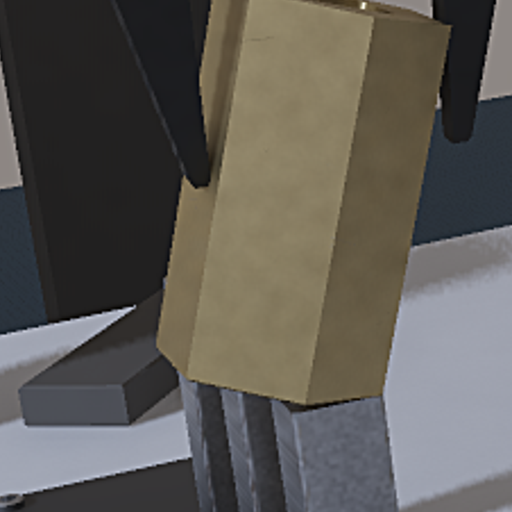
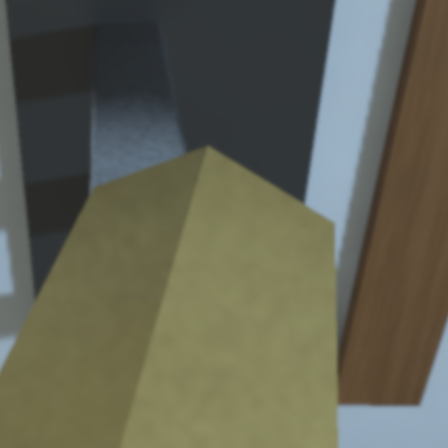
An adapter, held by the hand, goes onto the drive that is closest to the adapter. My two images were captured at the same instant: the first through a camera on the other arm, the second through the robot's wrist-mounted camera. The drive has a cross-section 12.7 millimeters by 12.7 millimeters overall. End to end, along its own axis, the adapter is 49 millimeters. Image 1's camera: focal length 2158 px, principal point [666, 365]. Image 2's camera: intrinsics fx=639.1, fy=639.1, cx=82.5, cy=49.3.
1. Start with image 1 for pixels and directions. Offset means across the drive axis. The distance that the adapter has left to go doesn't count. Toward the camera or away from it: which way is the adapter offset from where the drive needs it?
Toward

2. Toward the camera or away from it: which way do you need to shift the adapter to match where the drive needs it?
Away

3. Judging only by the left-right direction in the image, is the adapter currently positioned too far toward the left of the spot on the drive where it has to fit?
Yes

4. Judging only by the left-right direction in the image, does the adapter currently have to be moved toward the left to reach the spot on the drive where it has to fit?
No

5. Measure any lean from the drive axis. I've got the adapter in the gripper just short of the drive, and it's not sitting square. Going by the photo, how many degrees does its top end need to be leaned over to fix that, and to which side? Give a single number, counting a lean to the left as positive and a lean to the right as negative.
17°

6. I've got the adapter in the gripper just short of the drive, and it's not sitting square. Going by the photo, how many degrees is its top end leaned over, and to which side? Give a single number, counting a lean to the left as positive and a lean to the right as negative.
-17°

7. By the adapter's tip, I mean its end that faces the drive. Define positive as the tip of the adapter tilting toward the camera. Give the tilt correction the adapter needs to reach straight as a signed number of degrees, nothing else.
-3

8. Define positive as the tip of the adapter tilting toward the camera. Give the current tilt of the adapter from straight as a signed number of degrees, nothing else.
3
